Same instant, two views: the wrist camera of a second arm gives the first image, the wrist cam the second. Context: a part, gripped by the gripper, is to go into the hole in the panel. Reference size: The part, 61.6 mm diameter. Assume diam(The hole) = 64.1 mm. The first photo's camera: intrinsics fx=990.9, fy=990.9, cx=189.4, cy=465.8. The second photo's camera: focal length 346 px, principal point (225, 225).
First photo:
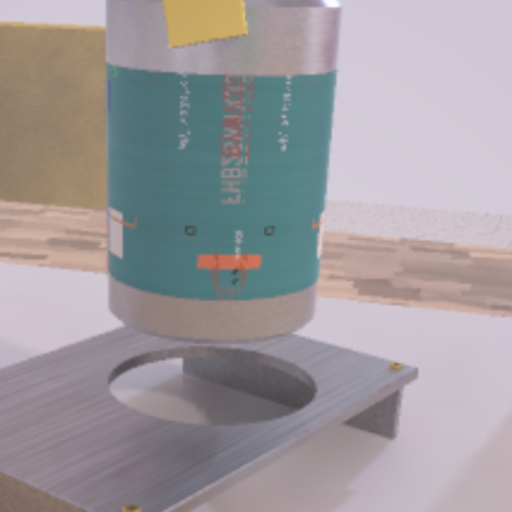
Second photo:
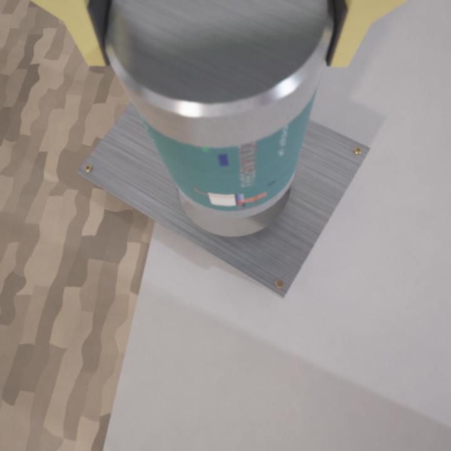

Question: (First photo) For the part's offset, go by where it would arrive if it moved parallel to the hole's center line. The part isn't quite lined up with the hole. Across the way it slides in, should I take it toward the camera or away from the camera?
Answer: toward
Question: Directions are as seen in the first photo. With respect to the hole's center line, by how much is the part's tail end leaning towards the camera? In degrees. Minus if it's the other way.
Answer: 0
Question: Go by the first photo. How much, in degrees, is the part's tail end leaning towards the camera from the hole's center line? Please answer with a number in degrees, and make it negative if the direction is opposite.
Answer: 0
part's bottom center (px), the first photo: (211, 311)
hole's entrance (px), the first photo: (212, 382)
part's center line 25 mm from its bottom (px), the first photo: (214, 227)
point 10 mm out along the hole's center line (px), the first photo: (213, 351)
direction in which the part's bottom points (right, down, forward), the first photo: [-0.03, 0.89, 0.45]
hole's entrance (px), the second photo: (233, 181)
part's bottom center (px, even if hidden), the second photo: (233, 160)
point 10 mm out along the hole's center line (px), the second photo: (232, 173)
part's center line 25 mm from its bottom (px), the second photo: (230, 134)
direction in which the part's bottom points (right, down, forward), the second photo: [0.08, 0.28, 0.96]
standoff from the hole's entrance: 22.0 mm
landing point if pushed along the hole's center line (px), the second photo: (235, 179)
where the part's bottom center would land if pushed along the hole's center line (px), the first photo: (208, 380)
